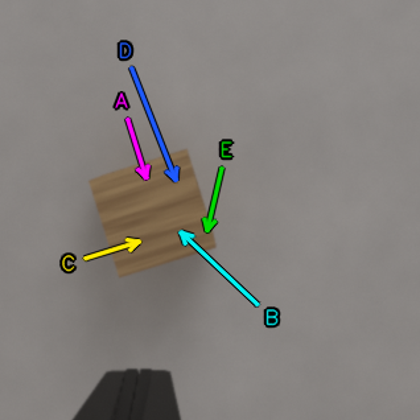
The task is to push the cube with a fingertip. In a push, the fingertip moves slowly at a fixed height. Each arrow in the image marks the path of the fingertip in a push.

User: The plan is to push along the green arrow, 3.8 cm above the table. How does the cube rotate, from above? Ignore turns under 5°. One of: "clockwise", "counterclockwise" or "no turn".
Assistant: clockwise
